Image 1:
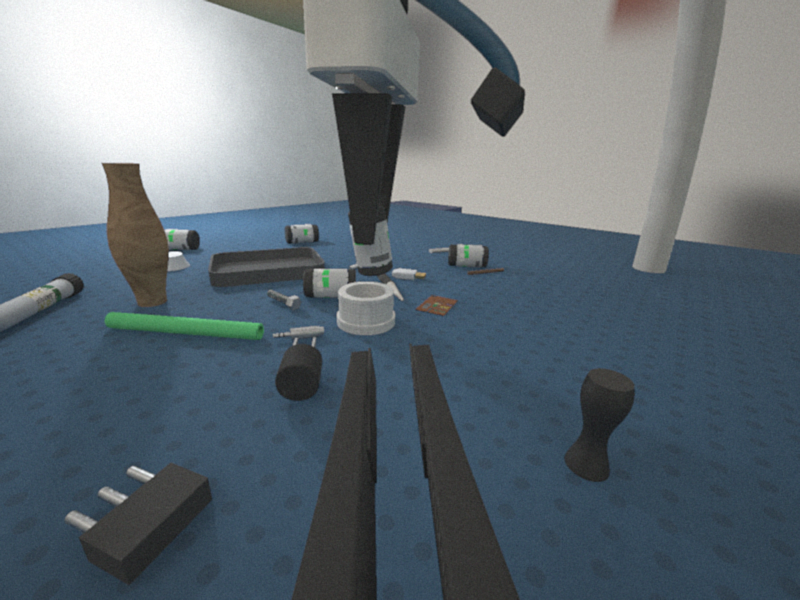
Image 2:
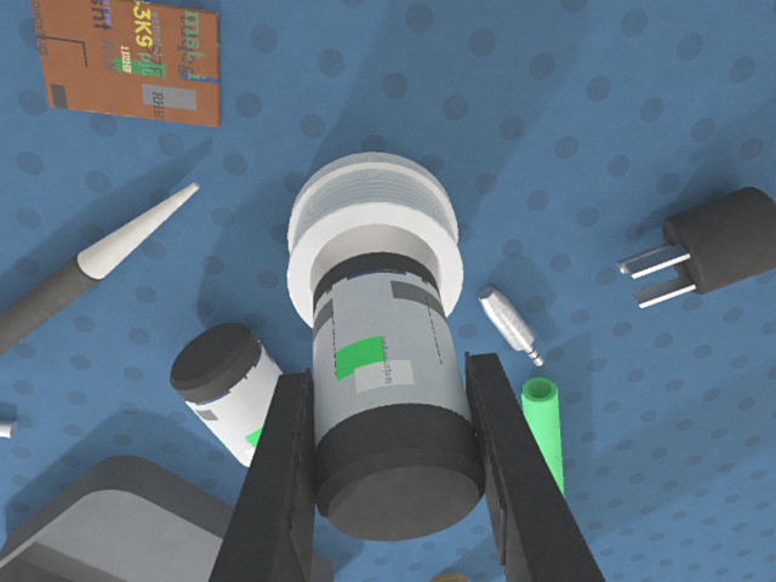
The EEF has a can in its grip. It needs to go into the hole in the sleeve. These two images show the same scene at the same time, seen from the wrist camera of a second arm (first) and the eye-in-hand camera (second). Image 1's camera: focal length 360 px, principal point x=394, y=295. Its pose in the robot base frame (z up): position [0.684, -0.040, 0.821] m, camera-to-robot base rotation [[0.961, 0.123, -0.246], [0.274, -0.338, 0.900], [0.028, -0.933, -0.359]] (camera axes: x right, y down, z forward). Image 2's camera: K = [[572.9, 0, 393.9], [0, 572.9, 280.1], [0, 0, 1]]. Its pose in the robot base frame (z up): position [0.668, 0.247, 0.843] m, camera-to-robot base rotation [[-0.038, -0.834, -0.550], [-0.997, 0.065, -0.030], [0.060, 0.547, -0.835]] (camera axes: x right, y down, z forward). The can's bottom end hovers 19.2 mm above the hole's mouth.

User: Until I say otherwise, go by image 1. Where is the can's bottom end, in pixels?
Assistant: x=375, y=271
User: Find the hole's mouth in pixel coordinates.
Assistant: x=366, y=290
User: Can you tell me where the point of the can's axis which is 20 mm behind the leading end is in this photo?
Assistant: x=372, y=249
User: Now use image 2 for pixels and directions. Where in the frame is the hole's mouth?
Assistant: x=376, y=282
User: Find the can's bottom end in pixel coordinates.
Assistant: x=375, y=295
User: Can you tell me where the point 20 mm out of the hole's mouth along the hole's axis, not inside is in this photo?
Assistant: x=378, y=326
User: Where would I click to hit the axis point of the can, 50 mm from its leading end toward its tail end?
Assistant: x=401, y=483
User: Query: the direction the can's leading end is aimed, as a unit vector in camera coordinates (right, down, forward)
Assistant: [-0.12, -0.66, 0.74]
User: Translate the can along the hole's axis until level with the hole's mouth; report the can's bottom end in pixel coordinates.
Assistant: x=373, y=255
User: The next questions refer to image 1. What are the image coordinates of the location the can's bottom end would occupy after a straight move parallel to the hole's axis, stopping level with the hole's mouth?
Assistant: x=375, y=291
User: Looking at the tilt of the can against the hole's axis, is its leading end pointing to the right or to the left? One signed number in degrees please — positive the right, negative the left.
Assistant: 9
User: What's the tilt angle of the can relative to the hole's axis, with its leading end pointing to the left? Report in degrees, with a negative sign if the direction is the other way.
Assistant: -9
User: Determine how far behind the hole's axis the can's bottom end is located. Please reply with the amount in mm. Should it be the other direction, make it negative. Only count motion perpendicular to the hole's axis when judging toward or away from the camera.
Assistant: -2.7
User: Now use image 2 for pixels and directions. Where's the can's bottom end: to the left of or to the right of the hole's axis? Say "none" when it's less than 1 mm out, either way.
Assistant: none
